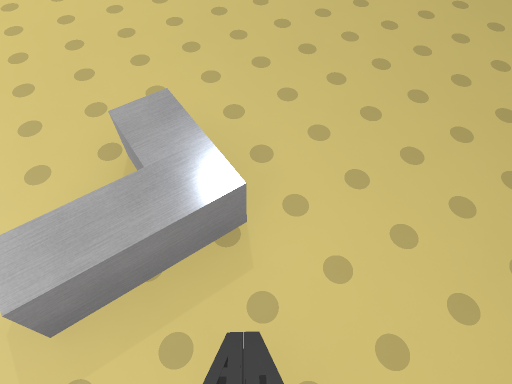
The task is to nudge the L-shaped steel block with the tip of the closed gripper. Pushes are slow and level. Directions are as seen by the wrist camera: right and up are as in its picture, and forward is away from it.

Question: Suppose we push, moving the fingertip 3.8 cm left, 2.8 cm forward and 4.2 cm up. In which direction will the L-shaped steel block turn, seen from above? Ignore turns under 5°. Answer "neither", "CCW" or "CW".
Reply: neither

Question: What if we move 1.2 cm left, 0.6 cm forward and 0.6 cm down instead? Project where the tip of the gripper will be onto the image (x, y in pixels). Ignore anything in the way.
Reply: (208, 362)

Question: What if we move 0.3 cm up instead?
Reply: (243, 344)
